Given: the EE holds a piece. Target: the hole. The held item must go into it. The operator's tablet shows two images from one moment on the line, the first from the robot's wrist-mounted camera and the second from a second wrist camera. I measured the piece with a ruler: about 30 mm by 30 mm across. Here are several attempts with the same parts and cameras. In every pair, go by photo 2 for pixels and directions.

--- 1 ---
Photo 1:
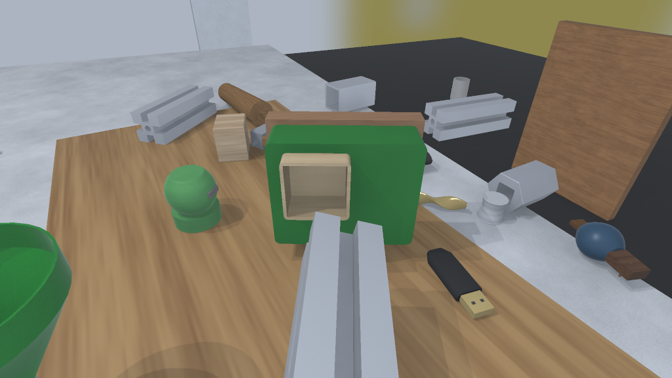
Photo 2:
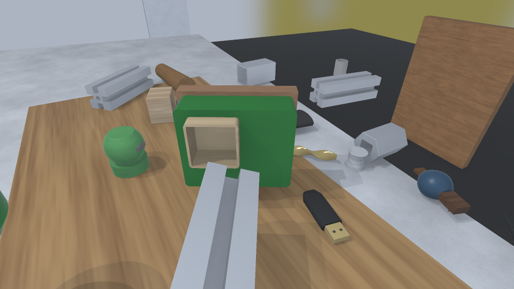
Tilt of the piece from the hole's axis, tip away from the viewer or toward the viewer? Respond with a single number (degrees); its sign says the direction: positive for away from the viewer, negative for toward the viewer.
-2.0
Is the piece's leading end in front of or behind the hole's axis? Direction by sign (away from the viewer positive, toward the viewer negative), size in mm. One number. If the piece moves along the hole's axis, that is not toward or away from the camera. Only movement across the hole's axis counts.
9
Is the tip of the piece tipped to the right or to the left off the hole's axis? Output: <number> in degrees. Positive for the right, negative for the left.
1.5
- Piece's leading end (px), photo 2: [229, 185]

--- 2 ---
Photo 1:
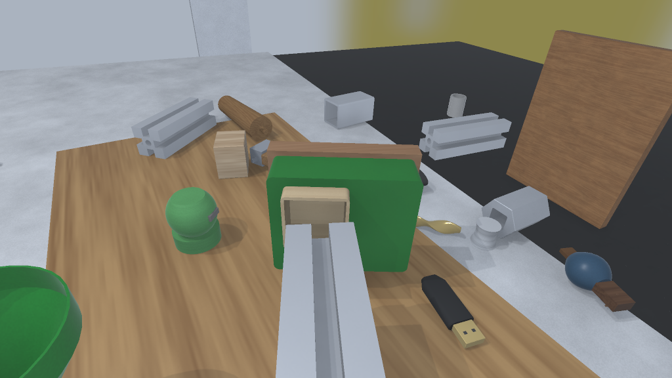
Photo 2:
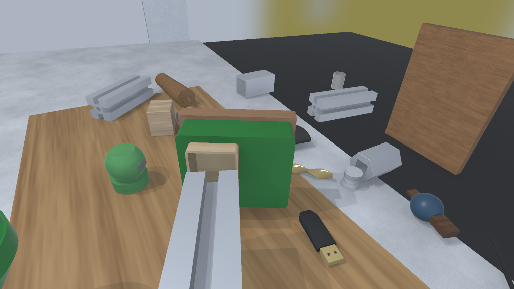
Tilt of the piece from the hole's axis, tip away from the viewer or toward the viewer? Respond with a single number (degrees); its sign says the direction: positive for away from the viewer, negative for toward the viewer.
2.9
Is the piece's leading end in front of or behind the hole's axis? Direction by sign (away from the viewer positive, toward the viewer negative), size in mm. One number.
-2
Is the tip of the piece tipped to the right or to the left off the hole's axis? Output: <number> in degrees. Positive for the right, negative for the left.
-4.2
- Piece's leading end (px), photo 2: [214, 190]
